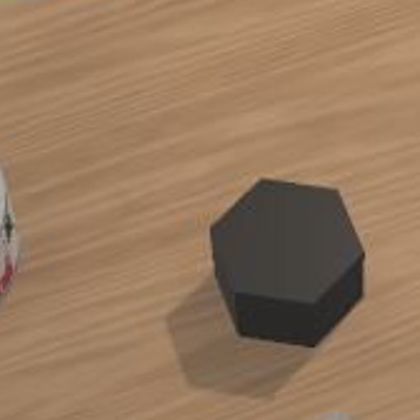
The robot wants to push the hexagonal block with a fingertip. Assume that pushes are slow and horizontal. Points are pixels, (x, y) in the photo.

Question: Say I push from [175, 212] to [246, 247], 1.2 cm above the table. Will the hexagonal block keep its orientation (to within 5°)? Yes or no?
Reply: Yes

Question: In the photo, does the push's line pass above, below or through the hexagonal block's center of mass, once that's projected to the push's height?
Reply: Through it

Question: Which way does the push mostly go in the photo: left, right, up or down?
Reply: right
